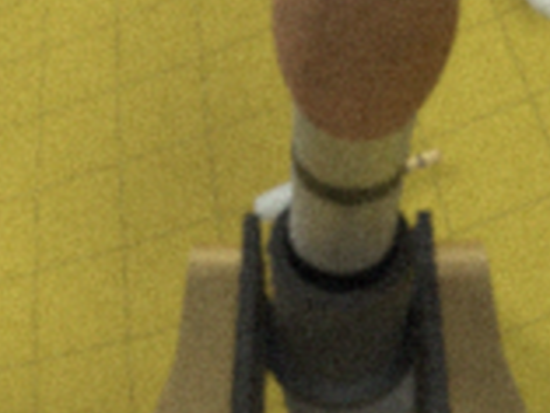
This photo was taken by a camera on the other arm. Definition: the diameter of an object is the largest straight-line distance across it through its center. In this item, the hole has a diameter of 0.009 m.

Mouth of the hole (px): (341, 243)
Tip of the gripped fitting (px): (341, 228)
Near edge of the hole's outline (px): (340, 294)
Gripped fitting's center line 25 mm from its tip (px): (362, 39)
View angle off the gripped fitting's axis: 26.8 degrees
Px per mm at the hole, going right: 13.0
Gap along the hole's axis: 1 mm
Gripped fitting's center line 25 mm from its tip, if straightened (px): (346, 37)
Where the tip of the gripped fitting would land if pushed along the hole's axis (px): (341, 236)

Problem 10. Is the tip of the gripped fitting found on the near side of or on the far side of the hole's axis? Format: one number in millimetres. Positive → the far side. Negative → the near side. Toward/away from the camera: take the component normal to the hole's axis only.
1
